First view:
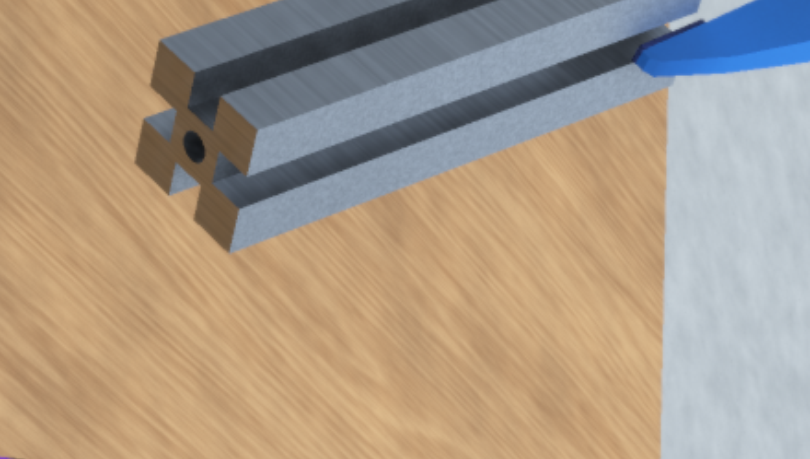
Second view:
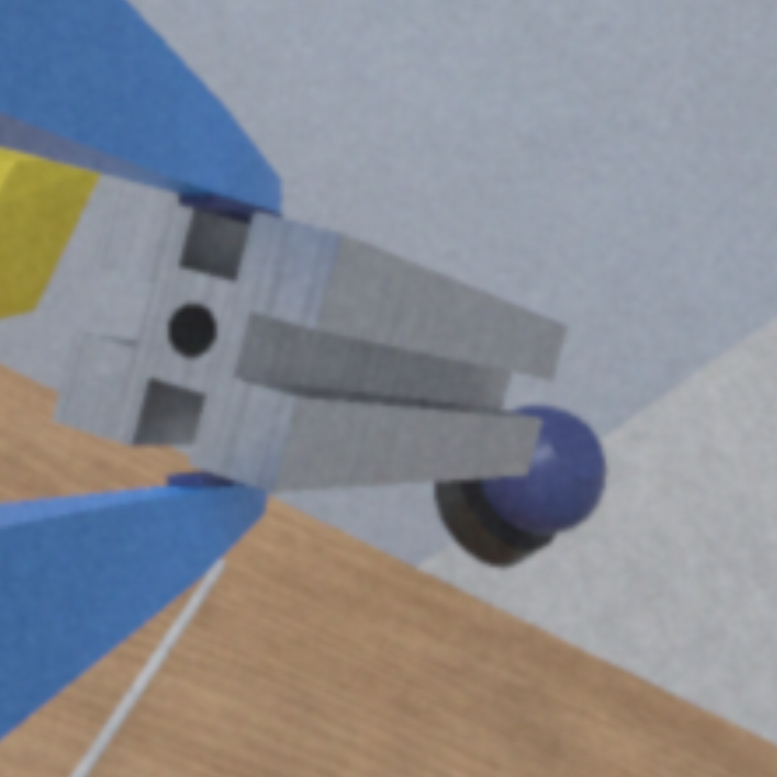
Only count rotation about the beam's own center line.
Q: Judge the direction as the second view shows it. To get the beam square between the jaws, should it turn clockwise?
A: no
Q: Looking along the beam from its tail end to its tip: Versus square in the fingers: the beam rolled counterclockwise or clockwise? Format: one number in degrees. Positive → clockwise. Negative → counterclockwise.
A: 12.2
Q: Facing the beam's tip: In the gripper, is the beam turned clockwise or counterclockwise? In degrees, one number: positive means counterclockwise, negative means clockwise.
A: 12.2
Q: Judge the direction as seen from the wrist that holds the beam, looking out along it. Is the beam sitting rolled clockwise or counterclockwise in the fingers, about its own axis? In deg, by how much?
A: clockwise, 12.2°
